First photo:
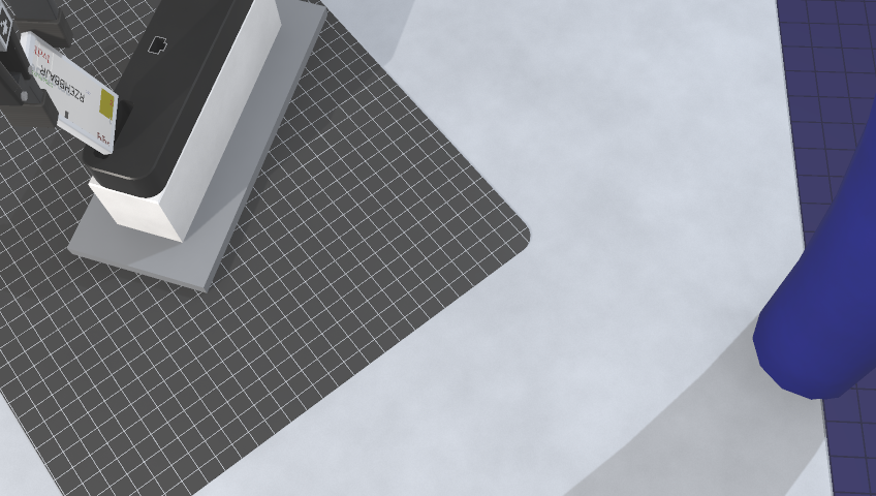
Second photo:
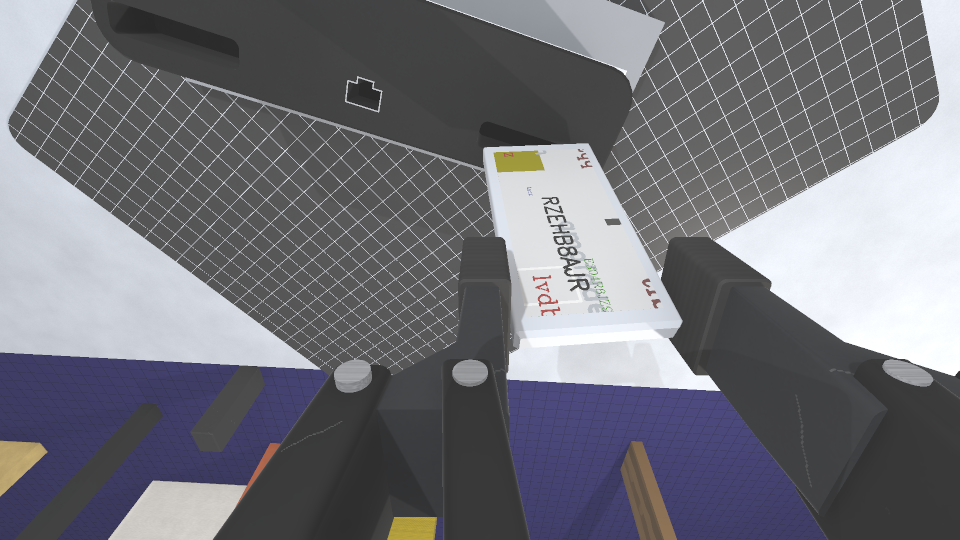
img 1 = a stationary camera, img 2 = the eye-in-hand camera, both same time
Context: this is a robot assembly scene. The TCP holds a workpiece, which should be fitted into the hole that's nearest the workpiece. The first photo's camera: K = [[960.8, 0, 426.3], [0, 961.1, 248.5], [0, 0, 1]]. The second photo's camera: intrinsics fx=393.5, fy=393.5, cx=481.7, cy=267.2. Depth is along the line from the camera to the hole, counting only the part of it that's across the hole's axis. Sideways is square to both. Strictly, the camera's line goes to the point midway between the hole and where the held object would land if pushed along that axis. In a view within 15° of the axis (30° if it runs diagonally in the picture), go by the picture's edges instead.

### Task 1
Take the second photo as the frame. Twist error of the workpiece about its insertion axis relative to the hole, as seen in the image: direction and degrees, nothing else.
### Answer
counterclockwise 17°

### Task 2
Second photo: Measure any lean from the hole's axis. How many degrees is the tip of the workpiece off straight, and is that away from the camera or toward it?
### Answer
17°, toward the camera

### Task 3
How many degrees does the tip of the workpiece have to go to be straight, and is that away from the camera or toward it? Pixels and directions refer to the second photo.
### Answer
17°, away from the camera

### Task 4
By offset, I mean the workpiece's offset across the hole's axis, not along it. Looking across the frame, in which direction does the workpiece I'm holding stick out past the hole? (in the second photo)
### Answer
To the right.

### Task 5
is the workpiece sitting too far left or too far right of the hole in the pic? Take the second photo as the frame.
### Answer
too far right
